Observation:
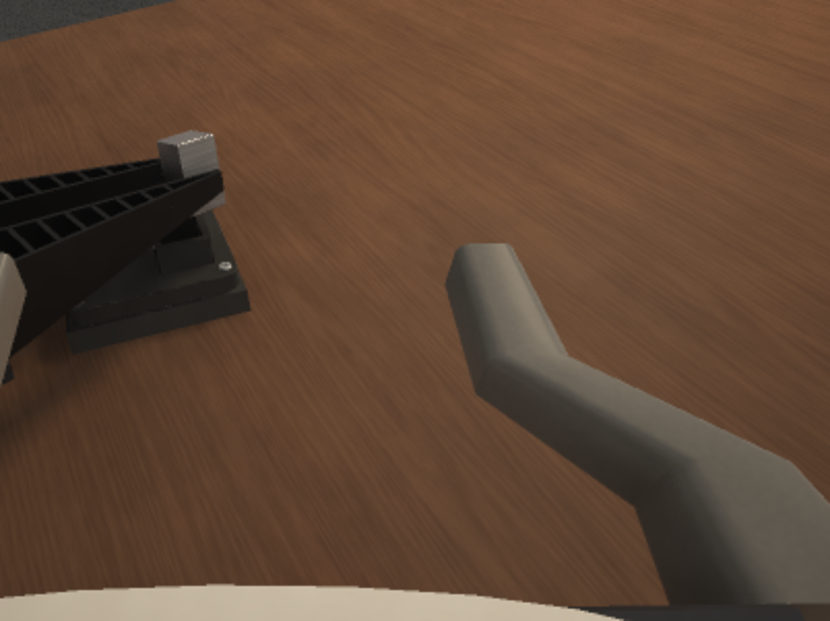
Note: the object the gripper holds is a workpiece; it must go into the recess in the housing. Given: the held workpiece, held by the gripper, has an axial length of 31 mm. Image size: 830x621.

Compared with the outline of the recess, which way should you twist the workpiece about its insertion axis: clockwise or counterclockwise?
Twist it clockwise.
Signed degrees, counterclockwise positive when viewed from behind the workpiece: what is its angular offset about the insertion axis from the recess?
+24
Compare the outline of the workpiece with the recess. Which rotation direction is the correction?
Clockwise
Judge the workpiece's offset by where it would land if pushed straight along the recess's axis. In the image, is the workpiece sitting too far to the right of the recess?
Yes
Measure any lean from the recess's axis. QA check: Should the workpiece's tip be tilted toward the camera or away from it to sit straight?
The tip should be tilted 10° away from the camera.
